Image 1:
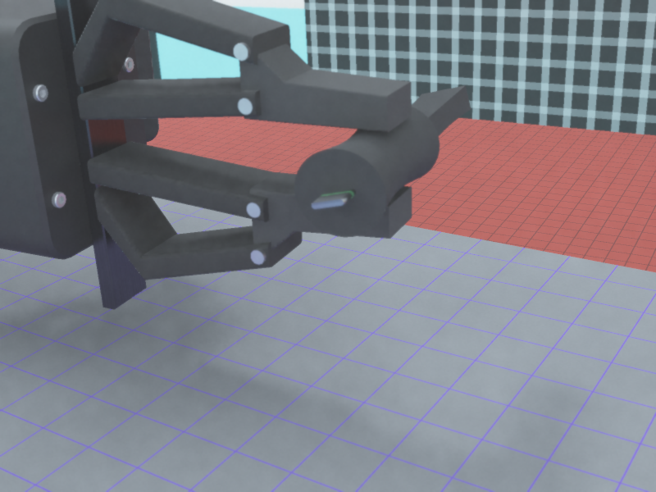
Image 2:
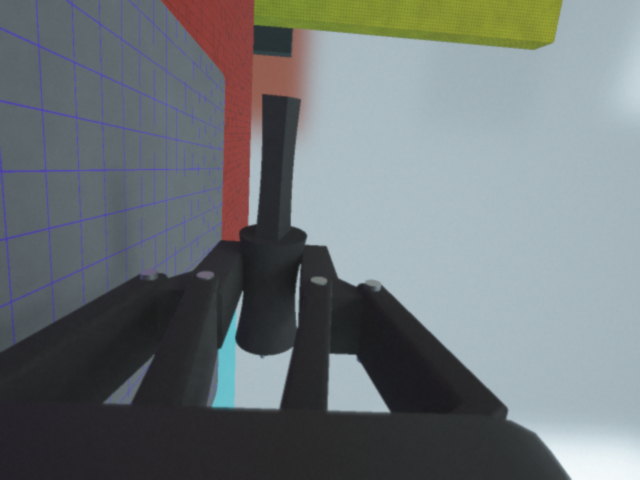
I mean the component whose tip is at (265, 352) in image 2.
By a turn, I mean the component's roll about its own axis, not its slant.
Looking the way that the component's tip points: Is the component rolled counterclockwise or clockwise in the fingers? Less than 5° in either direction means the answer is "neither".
Clockwise
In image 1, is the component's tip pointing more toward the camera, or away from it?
Toward
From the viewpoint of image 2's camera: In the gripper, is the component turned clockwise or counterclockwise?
Clockwise
